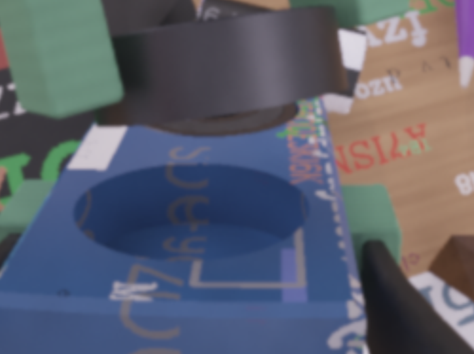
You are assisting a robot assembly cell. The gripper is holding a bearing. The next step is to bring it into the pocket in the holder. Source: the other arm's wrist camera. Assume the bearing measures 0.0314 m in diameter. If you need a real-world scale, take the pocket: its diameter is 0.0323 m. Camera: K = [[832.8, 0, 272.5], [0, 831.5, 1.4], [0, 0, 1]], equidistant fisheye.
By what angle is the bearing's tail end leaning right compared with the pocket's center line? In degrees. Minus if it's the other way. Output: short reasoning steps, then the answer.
Leading end at (222, 106)
10 mm back along its center line: (209, 26)
If it were straight, that would be at (221, 27)
The difference has a component of 11.0 px left
At about 8.2 px/mm, that's 11.0 / 8.2 = 1.3 mm
Its tail end leans asin(1.3 / 10) = 7° that way, so its leading end points right
Answer: -7

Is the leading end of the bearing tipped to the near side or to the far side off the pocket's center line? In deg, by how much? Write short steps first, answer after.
If it were straight, the bearing would be seen about 72° from end-on
It's seen about 87° from end-on
Its tail end leans 87 - 72 = 15° to the far side, so its leading end points to the near side
Answer: 15° to the near side

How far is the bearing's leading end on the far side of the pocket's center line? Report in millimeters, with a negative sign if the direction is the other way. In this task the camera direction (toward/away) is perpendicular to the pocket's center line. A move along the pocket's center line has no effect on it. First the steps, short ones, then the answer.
Leading end at (222, 106), pocket at (191, 206)
Gap along the axis ≈ 16.3 mm
Pushed straight in, it lands at (224, 225)
Its miss has a component of 20.2 px to the near side
Scale that way ≈ 3.15 px/mm
Offset = 20.2 / 3.15 = 6.4 mm
Answer: -6.4

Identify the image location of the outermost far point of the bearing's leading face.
(223, 100)

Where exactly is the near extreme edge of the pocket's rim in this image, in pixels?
(190, 261)

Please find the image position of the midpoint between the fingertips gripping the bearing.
(221, 60)

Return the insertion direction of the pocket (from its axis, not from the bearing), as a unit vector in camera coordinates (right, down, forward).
[0.00, 0.98, 0.18]

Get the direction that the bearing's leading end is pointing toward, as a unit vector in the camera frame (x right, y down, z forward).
[0.15, 0.99, -0.06]
